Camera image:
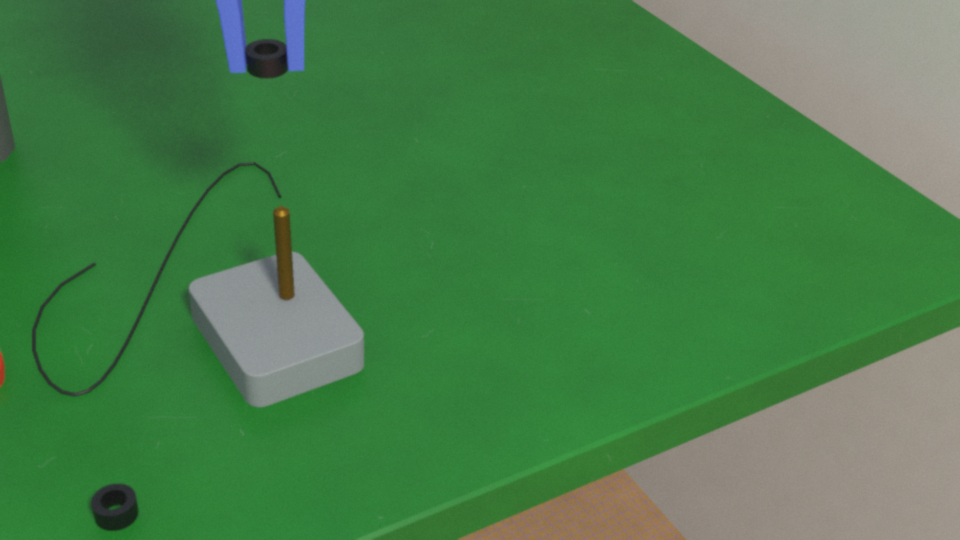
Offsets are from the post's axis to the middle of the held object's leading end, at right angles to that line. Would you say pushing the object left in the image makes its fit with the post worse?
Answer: Yes
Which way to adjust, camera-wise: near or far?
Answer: Near.
